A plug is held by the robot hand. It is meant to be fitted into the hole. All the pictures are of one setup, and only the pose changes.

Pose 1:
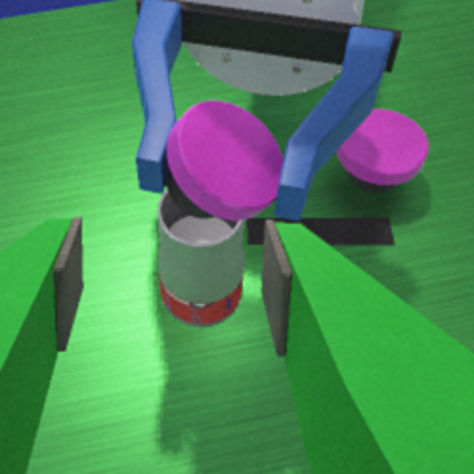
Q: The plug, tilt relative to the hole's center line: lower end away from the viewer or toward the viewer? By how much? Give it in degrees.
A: away, 7°
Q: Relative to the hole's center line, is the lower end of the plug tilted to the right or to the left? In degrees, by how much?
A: left, 30°
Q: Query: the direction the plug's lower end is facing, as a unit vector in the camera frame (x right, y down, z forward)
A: [-0.46, 0.47, 0.76]

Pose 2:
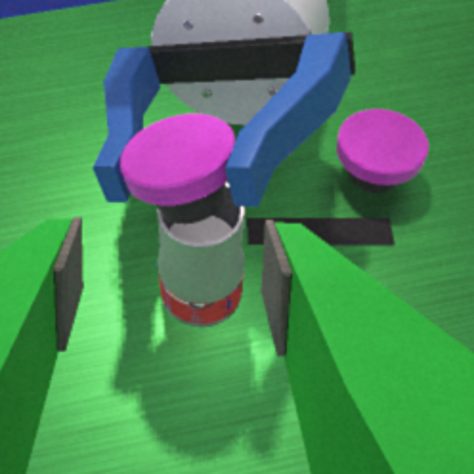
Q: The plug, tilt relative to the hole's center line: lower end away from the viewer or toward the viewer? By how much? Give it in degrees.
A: toward, 12°
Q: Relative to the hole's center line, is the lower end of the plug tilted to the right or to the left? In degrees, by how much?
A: right, 12°
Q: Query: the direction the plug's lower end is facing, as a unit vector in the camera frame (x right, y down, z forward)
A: [0.25, 0.76, 0.60]

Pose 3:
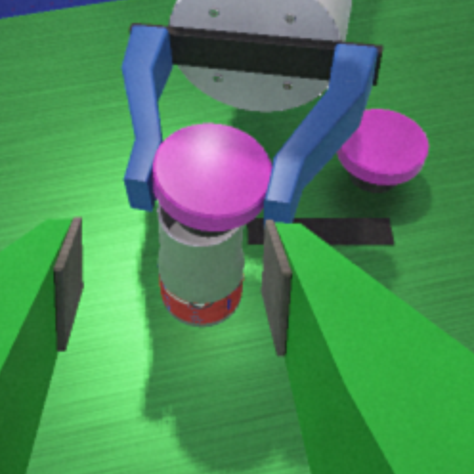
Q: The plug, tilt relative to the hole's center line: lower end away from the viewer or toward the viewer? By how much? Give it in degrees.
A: away, 1°
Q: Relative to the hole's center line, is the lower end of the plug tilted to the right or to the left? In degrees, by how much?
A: left, 5°
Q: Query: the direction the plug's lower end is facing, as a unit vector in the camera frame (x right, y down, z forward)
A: [-0.04, 0.61, 0.79]

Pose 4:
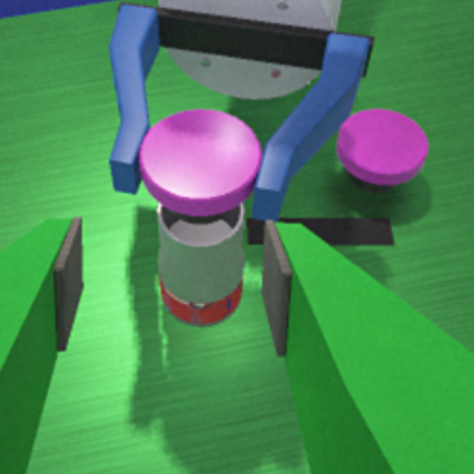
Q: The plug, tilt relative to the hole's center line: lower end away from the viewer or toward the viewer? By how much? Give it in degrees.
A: 0°
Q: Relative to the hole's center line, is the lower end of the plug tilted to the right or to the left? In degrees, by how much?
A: 0°
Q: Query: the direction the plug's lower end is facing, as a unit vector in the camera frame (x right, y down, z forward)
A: [0.04, 0.63, 0.77]

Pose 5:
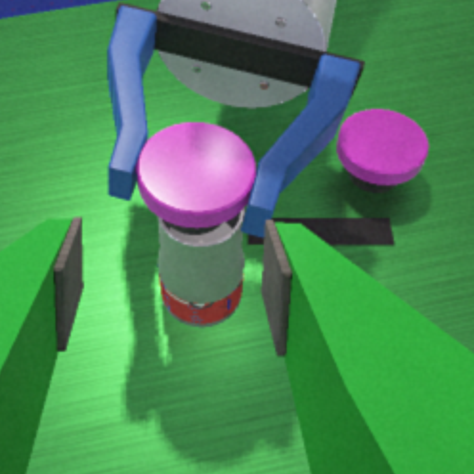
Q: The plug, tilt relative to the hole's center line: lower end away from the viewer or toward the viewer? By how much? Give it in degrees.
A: away, 1°
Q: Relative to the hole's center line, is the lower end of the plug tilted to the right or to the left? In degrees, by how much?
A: left, 2°
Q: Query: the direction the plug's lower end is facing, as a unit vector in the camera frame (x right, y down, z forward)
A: [0.00, 0.63, 0.78]
